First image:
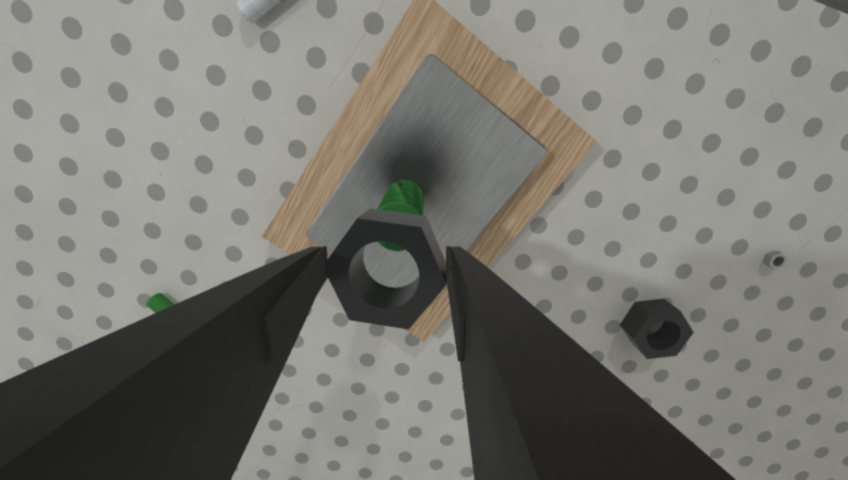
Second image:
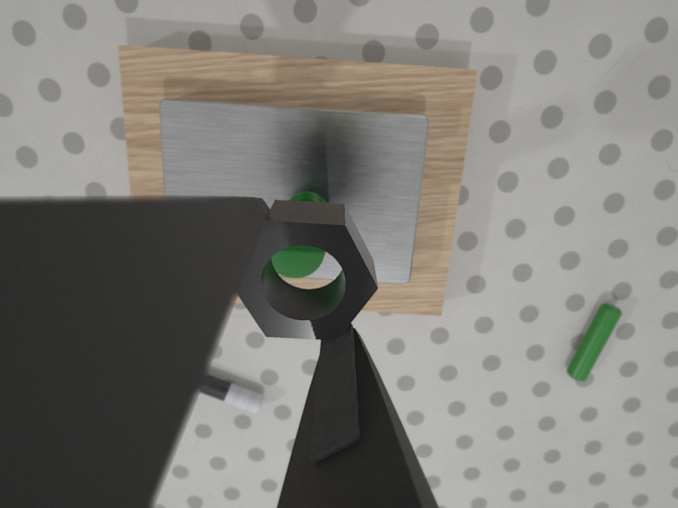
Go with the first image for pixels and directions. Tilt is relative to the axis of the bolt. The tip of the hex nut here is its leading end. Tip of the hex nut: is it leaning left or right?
Right.
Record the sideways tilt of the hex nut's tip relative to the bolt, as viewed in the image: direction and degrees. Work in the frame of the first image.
Right, 6°
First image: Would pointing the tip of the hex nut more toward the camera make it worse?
No
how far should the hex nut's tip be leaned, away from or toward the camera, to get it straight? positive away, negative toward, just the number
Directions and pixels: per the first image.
-2°
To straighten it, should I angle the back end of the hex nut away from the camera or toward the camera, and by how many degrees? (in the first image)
Away from the camera, 2 degrees
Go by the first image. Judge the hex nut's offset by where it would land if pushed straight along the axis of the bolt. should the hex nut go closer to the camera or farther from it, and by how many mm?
closer to the camera, 6.3 mm
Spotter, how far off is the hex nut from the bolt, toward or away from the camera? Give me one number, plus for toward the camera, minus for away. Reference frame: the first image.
-6.3 mm
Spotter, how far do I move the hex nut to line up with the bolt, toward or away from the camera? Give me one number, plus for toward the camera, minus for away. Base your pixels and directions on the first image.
+6.3 mm
